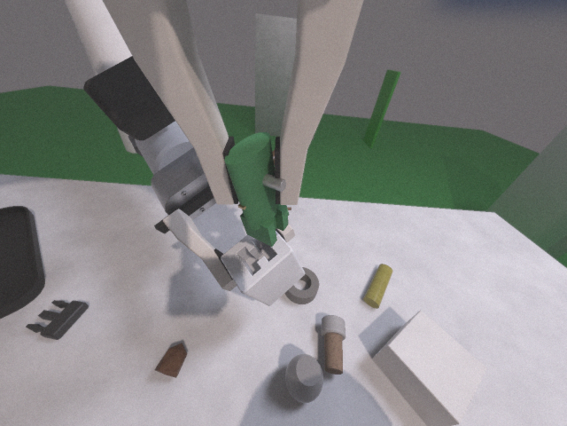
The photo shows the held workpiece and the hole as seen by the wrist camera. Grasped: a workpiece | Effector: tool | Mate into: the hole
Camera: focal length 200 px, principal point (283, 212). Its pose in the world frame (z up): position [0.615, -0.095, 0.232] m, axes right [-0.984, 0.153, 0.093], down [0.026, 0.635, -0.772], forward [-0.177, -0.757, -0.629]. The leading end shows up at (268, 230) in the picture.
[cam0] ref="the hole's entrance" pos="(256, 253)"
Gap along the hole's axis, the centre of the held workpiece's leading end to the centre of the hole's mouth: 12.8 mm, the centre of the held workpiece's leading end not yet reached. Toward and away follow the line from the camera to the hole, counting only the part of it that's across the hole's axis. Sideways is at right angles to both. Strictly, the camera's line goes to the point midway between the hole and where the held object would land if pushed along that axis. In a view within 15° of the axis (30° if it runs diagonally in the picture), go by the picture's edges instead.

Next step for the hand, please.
Swing the workpiece's rear end 12 degrees left, pivoting on its leading end. Roll it 22 degrees clockwise, as seen from its rear end. Move the workpiece 16 mm left. Then push it straight in.
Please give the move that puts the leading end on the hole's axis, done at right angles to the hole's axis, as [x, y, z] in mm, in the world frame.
[12.5, 6.7, -7.0]
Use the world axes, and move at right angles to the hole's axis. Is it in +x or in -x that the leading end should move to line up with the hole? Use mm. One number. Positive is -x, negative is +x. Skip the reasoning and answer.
-13
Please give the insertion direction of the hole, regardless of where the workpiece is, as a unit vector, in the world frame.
[-0.37, -0.25, -0.90]
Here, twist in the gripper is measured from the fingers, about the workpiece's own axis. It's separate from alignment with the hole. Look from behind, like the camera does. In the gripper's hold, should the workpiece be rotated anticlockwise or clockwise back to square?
It should be rotated anticlockwise by 31 degrees.
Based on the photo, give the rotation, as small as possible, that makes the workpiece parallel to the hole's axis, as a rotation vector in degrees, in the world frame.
[-6, 10, 0]
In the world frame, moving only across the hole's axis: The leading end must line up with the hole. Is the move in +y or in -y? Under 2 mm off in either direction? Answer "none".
+y
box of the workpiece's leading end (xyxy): [250, 215, 286, 246]
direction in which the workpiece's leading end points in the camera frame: [0.08, 0.65, 0.76]
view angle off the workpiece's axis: 37 degrees
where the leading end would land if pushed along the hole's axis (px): (273, 238)
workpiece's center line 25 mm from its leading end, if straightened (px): (254, 209)
